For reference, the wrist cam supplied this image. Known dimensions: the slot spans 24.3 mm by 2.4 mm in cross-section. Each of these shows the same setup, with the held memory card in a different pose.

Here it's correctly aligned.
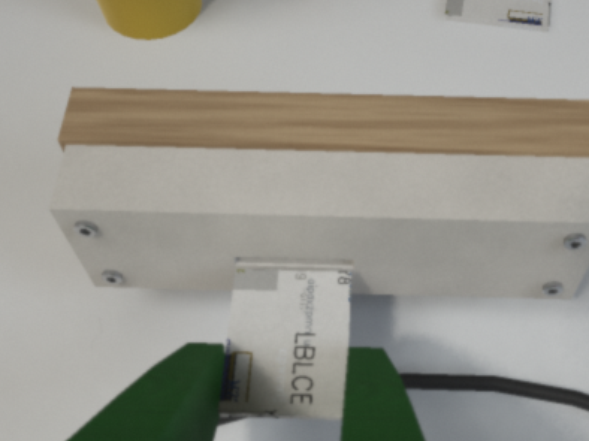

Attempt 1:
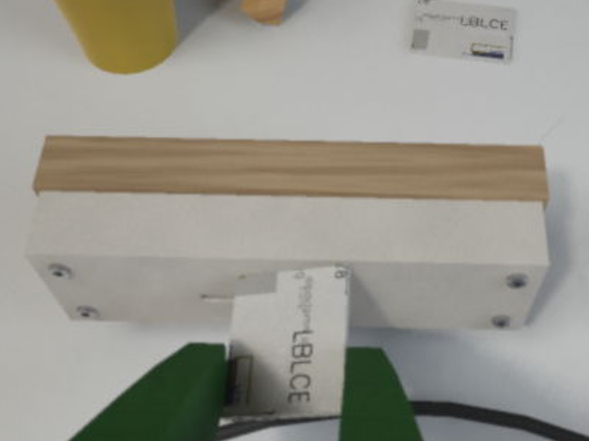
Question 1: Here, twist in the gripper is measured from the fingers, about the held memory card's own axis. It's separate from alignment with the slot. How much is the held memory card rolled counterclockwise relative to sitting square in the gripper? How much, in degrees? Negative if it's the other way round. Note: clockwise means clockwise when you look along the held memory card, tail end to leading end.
13.3

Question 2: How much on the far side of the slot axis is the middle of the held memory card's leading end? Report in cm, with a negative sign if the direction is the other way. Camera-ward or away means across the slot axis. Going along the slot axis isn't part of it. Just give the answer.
-1.32

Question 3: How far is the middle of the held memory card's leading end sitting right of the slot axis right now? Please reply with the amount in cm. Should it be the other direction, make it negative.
0.73

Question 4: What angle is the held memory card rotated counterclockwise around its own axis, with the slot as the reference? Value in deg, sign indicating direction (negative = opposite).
13.3
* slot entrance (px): (256,299)

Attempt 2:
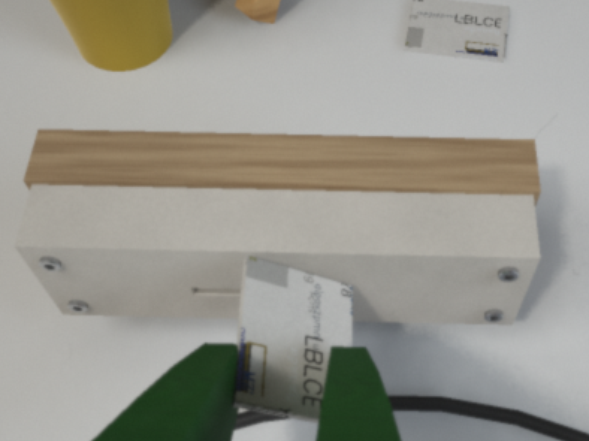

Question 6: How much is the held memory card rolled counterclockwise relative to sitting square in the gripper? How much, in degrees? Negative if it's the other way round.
-29.0

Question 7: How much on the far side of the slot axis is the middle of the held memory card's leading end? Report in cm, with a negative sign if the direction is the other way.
-1.28

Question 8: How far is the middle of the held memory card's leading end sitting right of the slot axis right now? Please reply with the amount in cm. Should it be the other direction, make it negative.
1.05

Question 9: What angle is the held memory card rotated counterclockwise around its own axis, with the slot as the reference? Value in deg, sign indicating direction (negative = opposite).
-29.1
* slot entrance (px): (248,292)

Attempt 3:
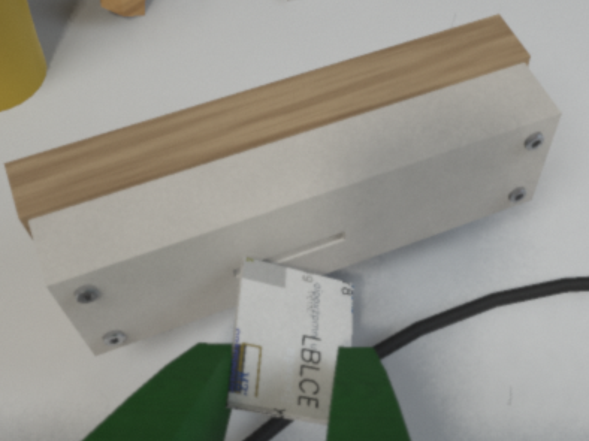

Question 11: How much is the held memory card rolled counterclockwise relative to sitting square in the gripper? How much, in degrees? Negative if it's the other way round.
-23.6

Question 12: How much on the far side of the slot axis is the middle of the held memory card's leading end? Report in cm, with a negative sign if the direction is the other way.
0.00

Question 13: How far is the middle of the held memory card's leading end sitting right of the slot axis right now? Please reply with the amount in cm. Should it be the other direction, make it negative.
0.00

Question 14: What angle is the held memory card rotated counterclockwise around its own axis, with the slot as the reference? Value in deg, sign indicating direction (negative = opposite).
-23.6
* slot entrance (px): (290,254)

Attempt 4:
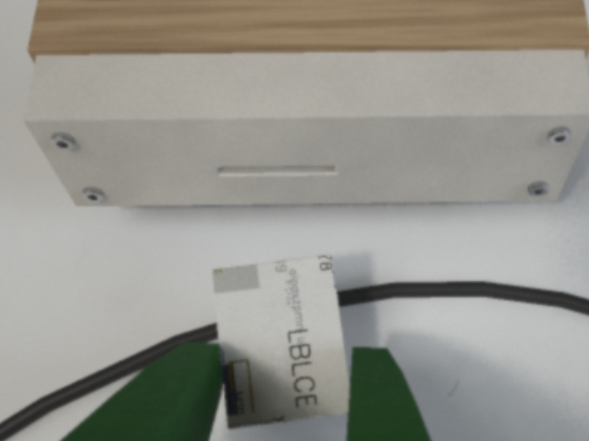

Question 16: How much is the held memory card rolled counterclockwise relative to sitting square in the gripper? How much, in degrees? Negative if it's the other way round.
-1.2

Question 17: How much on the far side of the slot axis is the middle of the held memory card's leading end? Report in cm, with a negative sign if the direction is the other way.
0.39

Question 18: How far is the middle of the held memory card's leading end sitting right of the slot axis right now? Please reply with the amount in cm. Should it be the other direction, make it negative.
-0.05

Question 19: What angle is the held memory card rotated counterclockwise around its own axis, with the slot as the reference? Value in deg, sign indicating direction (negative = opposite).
0.0
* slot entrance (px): (277,171)

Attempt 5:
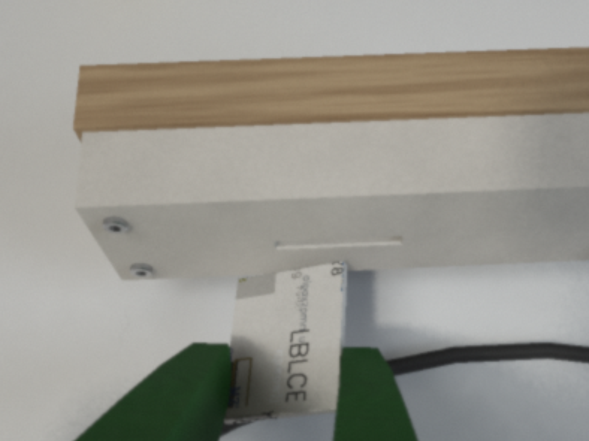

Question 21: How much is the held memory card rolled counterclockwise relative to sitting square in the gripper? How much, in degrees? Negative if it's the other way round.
20.0

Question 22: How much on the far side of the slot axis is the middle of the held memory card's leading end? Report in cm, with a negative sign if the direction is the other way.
1.07

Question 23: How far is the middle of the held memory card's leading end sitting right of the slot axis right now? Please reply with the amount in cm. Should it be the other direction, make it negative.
-0.97

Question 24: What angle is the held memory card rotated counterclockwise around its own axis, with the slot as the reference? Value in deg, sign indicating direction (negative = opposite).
20.0
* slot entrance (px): (338,242)
